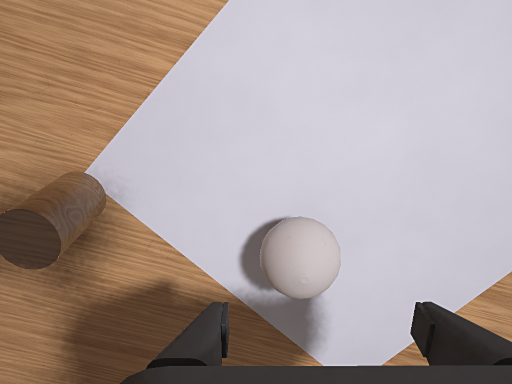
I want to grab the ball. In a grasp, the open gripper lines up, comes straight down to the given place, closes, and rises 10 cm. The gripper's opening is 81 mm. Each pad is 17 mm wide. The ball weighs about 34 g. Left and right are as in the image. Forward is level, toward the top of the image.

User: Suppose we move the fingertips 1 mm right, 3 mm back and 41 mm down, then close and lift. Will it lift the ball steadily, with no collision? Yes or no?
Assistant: No
